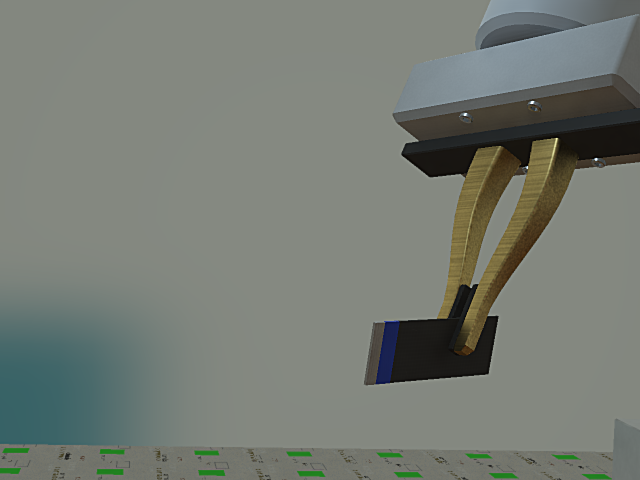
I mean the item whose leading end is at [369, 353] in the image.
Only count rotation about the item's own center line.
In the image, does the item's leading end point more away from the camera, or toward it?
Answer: Toward
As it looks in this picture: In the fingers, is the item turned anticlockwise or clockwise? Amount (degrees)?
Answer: Clockwise, 16°
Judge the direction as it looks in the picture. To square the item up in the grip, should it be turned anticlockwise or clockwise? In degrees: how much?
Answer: Anticlockwise, 16°
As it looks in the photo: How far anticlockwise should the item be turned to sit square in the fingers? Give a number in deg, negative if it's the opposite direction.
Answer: 16
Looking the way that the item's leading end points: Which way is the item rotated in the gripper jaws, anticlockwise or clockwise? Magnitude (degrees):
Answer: Anticlockwise, 16°
